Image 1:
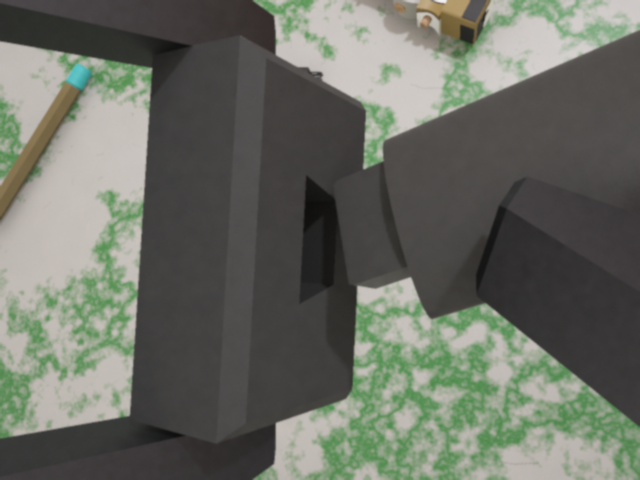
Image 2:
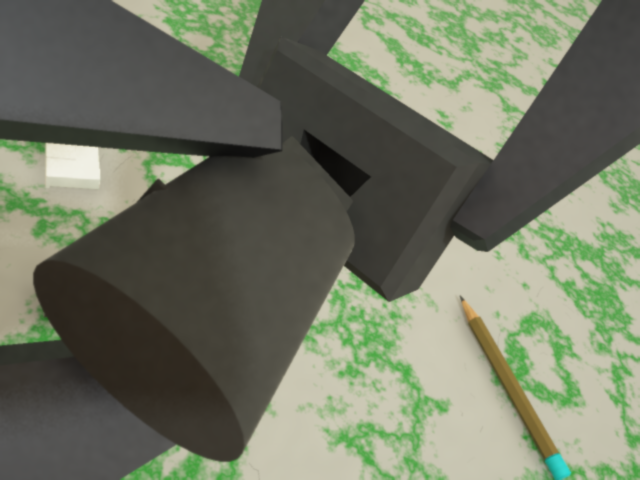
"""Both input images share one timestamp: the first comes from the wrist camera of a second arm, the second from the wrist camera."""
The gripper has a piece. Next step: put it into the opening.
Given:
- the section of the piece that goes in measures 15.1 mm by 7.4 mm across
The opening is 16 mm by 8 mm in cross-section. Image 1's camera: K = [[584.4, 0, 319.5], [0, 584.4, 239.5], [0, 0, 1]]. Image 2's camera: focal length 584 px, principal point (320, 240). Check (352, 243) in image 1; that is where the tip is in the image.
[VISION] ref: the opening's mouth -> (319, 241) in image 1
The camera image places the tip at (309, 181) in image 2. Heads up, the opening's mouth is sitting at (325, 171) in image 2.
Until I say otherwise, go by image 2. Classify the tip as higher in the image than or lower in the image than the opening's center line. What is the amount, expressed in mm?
Lower, 2 mm

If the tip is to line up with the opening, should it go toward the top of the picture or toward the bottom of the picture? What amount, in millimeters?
Up, 2 mm

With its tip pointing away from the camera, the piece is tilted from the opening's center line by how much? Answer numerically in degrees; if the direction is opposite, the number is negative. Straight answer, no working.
+14

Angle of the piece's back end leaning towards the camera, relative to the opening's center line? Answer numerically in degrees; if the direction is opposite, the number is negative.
+14

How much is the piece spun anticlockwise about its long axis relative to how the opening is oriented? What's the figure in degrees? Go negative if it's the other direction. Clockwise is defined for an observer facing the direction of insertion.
-20
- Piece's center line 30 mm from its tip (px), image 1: (596, 153)
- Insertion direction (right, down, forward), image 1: [-0.85, -0.02, 0.53]
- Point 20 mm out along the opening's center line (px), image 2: (257, 169)
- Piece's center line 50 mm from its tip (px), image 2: (161, 340)
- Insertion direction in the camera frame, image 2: [0.51, -0.09, 0.85]
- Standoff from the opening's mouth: 4 mm
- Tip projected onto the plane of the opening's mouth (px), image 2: (320, 181)
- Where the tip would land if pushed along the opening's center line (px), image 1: (328, 242)

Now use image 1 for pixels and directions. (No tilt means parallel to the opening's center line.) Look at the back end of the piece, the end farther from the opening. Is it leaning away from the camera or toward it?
Away

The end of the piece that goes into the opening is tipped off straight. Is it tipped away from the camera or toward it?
toward
